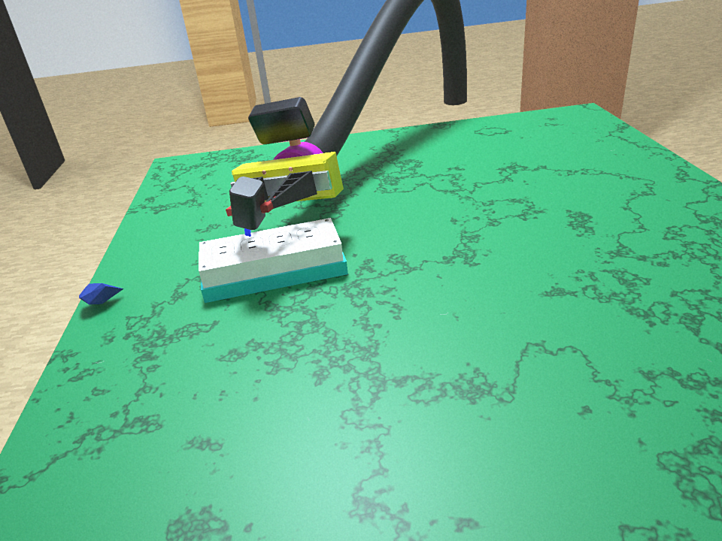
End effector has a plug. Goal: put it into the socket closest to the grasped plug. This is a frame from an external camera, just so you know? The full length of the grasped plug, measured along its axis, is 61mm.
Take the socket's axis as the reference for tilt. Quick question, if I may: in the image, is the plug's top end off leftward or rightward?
It is off 5° rightward.
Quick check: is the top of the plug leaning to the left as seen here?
No.
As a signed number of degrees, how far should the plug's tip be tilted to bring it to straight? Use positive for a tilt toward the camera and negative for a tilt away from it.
+15°
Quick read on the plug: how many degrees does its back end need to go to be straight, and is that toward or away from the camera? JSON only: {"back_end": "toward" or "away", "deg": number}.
{"back_end": "away", "deg": 15}
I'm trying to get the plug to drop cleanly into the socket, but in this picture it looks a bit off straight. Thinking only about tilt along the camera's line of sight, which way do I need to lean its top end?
Away from the camera
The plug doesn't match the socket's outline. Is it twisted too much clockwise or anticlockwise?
clockwise
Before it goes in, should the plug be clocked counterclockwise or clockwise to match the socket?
counterclockwise
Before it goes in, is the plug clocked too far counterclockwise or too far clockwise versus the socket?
clockwise
